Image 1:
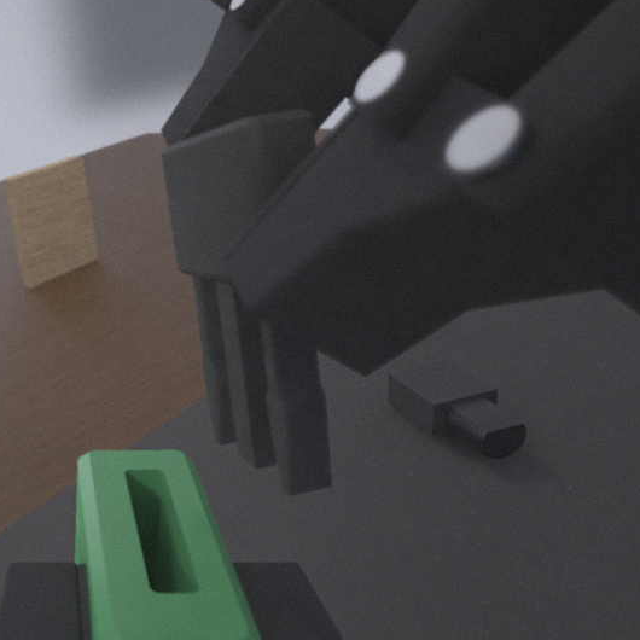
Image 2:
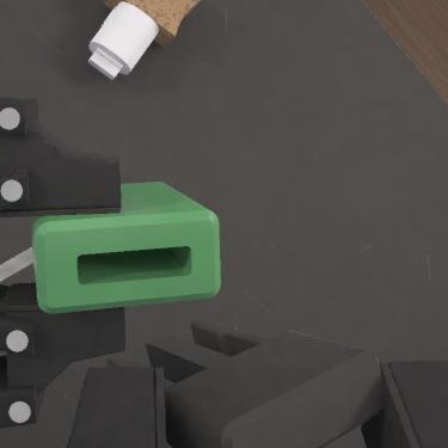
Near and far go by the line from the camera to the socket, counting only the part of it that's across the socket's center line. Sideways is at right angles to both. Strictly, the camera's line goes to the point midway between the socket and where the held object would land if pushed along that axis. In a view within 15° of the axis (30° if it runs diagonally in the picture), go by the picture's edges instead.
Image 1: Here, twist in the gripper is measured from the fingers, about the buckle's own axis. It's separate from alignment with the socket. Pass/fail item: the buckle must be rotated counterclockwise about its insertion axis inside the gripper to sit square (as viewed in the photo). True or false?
False
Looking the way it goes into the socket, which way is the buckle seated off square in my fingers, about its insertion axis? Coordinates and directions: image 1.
Counterclockwise
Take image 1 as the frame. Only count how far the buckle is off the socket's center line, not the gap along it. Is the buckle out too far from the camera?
Yes
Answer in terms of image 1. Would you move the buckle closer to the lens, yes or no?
Yes
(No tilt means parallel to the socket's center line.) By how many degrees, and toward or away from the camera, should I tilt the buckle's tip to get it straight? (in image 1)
12 degrees, away from the camera.
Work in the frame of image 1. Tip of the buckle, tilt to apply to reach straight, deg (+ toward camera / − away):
-12°
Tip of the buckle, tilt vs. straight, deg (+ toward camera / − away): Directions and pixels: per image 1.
12°
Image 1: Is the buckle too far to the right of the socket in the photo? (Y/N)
Y
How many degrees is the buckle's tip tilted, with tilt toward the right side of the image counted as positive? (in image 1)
14°
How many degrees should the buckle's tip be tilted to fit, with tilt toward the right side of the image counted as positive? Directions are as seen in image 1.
-14°
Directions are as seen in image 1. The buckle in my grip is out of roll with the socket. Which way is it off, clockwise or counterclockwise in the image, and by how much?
Counterclockwise, by 10°.
